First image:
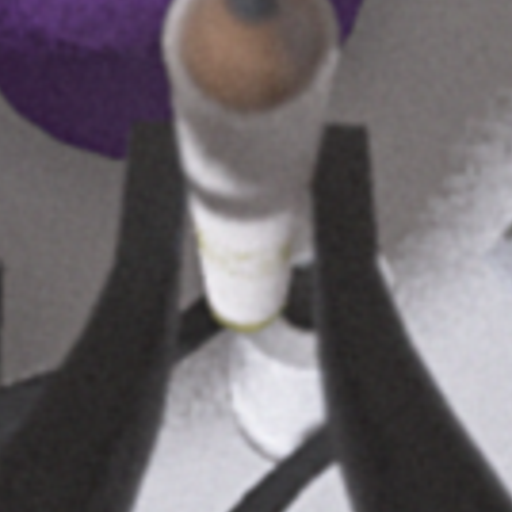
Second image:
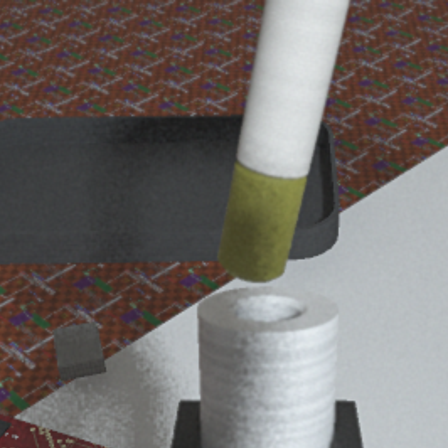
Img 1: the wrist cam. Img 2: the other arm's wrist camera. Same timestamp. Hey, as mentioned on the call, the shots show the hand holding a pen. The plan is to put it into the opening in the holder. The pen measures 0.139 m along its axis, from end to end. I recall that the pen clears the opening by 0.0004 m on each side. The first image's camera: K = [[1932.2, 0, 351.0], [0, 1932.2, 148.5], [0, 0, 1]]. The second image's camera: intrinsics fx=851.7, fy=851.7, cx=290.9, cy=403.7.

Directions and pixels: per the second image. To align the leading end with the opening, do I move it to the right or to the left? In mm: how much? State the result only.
2 mm right

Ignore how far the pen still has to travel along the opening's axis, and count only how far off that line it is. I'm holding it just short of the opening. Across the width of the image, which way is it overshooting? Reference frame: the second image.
To the left.

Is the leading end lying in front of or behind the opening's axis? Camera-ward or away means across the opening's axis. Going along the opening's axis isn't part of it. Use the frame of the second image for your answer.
in front

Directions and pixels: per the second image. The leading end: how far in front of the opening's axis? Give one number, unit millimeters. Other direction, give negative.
8

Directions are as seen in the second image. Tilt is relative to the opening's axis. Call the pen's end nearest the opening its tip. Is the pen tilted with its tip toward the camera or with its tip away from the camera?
It's tilted 9° with its tip away from the camera.

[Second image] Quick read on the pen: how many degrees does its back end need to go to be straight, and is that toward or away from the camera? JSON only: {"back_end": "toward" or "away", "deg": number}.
{"back_end": "away", "deg": 9}

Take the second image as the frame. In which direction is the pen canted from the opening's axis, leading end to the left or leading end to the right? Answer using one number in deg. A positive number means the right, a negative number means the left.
-11

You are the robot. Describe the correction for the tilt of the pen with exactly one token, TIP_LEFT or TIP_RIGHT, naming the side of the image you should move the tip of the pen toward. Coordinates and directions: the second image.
TIP_RIGHT
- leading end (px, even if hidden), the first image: [247, 296]
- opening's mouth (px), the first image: [312, 293]
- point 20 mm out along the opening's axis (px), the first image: [319, 229]
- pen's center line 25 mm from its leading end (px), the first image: [247, 272]
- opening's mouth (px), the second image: [268, 308]
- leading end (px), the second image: [249, 270]
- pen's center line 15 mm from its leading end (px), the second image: [274, 153]
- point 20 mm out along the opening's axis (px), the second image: [268, 157]
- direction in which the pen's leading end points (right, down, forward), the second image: [-0.22, 0.81, 0.55]
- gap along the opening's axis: 8 mm
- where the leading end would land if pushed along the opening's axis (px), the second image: [250, 328]
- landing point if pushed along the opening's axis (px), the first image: [246, 319]
